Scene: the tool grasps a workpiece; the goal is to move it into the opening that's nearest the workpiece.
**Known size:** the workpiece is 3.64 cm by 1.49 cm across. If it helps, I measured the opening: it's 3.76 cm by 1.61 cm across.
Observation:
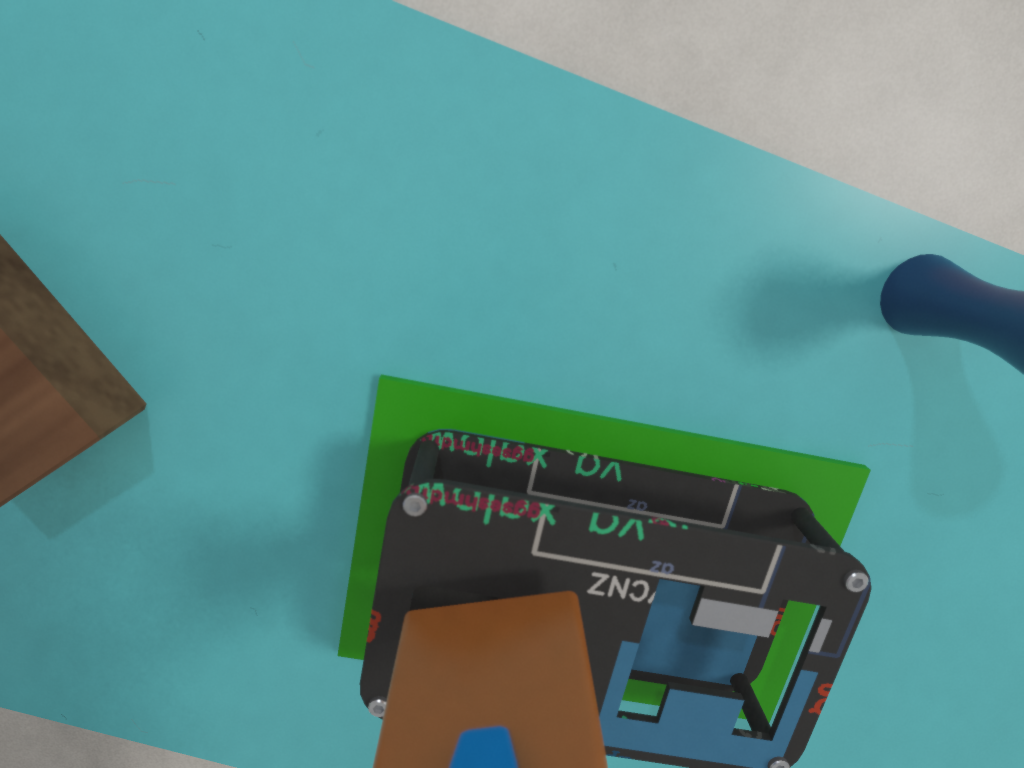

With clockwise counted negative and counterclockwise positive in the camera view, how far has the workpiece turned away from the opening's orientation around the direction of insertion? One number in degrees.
+19°

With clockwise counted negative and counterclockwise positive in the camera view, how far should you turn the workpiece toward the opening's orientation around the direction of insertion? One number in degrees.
-19°

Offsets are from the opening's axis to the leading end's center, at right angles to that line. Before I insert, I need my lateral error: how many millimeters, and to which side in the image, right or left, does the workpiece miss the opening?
0.9 mm, right

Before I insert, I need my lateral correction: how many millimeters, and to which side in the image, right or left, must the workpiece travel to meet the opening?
0.9 mm, left

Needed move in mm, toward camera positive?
-6.8 mm

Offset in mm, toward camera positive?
6.8 mm

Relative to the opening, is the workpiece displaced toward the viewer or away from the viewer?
Toward the viewer
